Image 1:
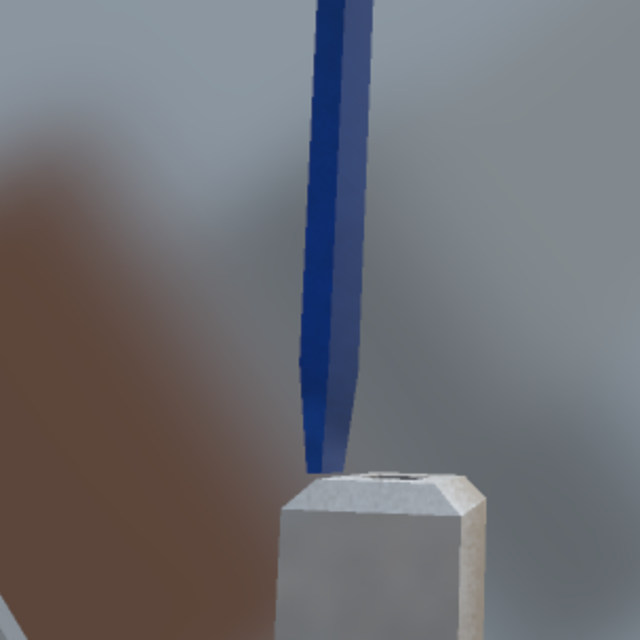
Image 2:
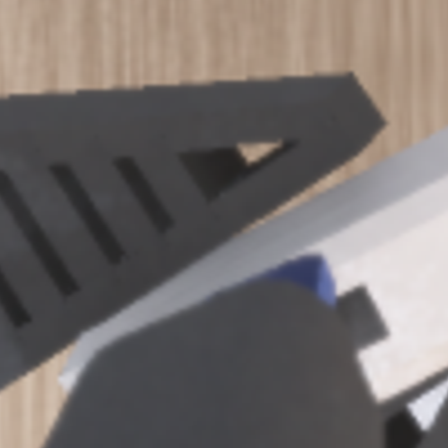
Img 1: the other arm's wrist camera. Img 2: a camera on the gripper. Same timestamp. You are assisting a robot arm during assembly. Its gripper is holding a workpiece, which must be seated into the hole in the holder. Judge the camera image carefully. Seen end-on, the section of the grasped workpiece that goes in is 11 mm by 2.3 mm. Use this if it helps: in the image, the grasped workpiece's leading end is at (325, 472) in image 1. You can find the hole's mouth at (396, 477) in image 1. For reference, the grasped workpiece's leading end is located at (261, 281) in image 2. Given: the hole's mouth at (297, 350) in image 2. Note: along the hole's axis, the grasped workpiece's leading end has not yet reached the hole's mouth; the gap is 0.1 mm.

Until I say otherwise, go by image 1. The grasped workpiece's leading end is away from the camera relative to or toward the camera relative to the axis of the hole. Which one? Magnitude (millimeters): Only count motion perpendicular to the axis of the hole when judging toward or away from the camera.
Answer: 1 mm away
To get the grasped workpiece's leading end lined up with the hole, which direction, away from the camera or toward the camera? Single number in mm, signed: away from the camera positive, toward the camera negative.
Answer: -1
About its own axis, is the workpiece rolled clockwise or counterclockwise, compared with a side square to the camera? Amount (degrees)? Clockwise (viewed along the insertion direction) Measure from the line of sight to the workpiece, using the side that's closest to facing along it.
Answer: 13° clockwise
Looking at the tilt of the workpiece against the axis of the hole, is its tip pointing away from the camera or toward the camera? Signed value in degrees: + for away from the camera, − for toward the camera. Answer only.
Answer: 0
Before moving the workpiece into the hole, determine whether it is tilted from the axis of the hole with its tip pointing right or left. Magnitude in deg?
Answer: 0°
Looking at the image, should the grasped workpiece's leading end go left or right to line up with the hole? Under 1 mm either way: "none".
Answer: Right
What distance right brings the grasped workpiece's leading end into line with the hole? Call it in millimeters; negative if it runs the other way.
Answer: 5
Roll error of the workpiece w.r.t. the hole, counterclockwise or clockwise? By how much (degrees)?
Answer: 4° clockwise
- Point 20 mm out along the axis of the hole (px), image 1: (404, 218)
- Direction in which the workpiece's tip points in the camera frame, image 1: [-0.03, 0.98, -0.20]
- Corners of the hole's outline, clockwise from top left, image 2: (204, 365), (364, 282), (392, 335), (231, 419)
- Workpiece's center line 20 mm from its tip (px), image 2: (248, 333)
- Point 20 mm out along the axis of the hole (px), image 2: (287, 410)
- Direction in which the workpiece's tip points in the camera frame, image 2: [0.10, 0.10, 0.99]
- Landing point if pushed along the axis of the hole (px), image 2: (261, 280)
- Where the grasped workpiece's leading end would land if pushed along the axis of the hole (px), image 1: (325, 474)
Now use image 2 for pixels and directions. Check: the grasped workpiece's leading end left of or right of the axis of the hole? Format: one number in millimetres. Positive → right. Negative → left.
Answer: -3
